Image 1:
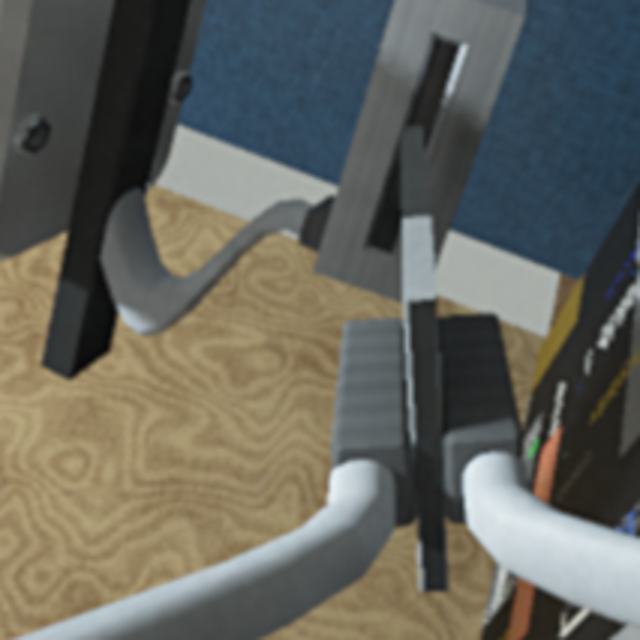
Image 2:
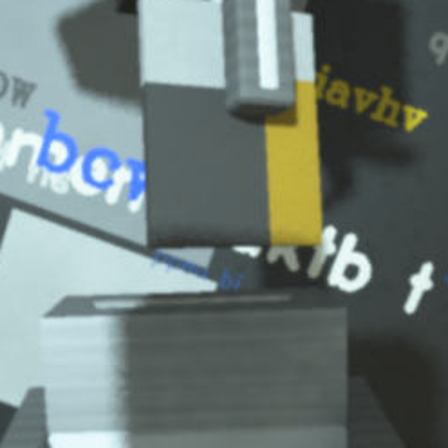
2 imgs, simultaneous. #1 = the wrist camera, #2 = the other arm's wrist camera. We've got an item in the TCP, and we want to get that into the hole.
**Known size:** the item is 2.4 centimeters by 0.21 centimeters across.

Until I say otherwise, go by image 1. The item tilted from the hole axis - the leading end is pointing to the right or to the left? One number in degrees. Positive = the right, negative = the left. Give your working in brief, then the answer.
Leading end at [417, 237]
30 mm back along its center line: [427, 435]
If it were straight, that would be at [358, 416]
The difference has a component of 71.4 px to the right
At about 14.67 px/mm, that's 71.4 / 14.67 = 4.9 mm
Its back end leans asin(4.9 / 30) = 9° that way, so its leading end points to the left
Final answer: -9
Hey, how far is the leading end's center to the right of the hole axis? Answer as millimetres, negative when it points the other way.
3.6
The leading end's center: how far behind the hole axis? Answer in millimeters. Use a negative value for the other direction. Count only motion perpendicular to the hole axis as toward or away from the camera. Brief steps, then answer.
Image 1: leading end at [417, 237], hole at [412, 151]
Image 2: leading end at [238, 247], hole at [192, 301]
Let g be the gap along the axis, d the offset away from image 1's camera, and s the offset to the right in image 1
s ≈ 3.6 mm
In image 1 it looks 7.7 mm out along the axis: 0.35 g + 0.94 d - 0.05 s = 7.7
In image 2 it looks 6.8 mm out along the axis: 0.98 g - 0.01 d + 0.21 s = 6.8
Solving: g = 6.2 mm, d = 6.1 mm
Final answer: 6.1
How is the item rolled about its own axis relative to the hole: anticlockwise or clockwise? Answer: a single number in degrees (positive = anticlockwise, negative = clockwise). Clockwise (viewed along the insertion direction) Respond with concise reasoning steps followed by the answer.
Across its leading end, its midline runs from [406, 238] to [427, 236]
Matched to the hole, that would run from [407, 234] to [427, 240]
So it's rolled about 20° anticlockwise
Final answer: 20
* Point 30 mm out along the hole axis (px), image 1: [354, 282]
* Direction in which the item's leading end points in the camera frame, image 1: [-0.04, -0.32, 0.95]
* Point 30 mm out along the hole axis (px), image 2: [183, 53]
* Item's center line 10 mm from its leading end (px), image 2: [235, 171]
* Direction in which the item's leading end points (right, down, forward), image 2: [0.04, 1.00, -0.05]
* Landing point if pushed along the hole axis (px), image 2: [239, 294]
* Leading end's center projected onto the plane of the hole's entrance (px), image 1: [424, 213]
